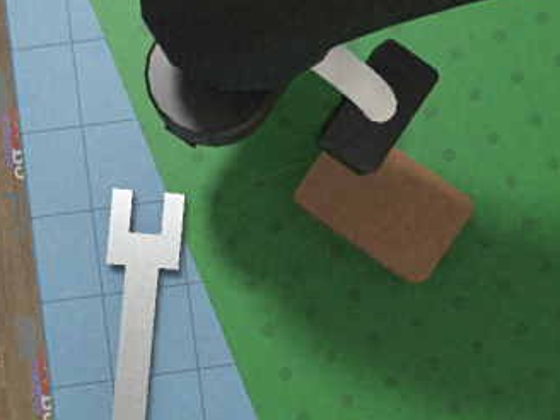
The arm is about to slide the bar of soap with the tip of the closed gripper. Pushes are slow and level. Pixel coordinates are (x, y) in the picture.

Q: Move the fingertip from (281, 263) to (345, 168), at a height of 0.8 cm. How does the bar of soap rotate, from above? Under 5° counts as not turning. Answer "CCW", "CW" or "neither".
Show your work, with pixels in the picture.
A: In the picture, it goes mostly up.
The center of mass is at (382, 202).
The push's line passes left of the center of mass.
Pushing up, left of the center of mass, turns it clockwise.
Answer: CW
